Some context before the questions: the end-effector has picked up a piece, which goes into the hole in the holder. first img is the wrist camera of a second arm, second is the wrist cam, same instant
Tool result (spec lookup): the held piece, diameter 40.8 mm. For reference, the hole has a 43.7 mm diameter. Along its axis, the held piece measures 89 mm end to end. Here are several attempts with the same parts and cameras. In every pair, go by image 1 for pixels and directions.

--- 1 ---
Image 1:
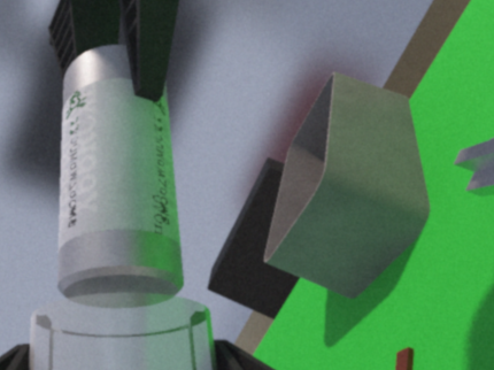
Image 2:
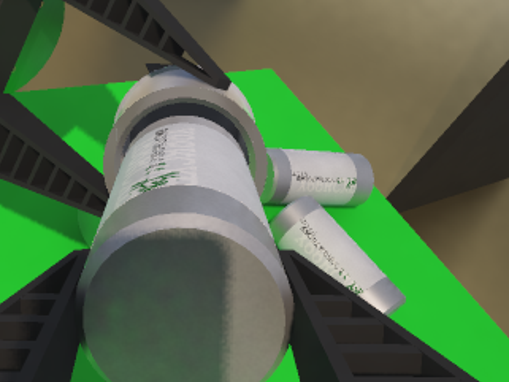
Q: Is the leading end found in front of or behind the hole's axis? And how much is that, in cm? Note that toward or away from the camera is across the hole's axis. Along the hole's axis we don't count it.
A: 0.0 cm
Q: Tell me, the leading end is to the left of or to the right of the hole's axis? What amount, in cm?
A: 0.0 cm
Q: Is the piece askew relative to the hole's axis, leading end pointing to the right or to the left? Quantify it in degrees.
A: 0 degrees

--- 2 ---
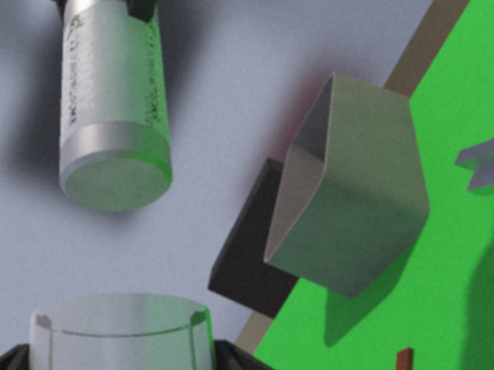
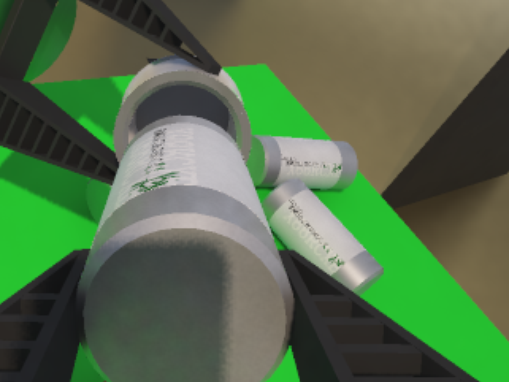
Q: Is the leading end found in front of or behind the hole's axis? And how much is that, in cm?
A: 0.0 cm
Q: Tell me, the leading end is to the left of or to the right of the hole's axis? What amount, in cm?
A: 0.0 cm
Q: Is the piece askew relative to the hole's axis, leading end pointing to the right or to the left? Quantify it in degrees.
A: 0 degrees

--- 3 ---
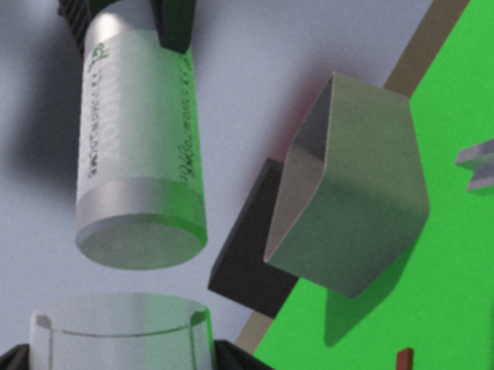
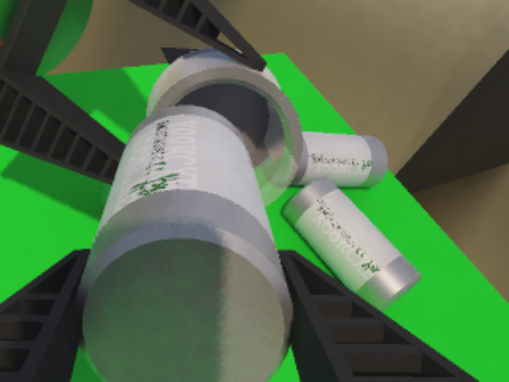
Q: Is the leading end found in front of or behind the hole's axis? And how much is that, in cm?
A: 1.1 cm in front
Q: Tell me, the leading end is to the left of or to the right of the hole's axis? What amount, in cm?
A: 0.7 cm right
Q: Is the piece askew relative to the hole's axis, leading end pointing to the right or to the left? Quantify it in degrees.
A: 2 degrees left

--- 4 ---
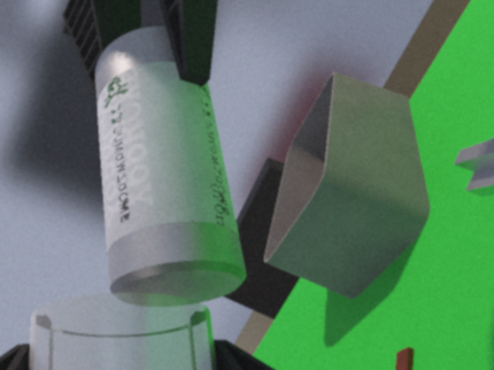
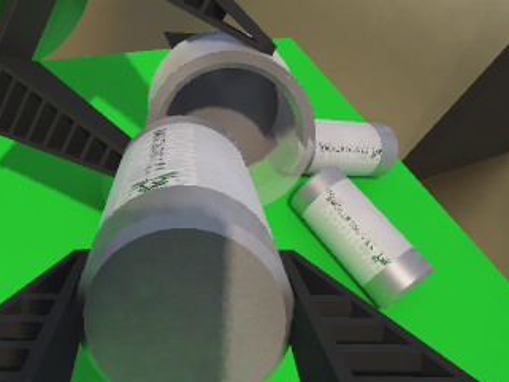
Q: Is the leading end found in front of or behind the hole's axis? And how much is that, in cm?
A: 0.7 cm in front
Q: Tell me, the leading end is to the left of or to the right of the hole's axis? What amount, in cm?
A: 1.8 cm right
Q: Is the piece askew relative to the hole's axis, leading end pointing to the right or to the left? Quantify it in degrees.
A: 2 degrees right
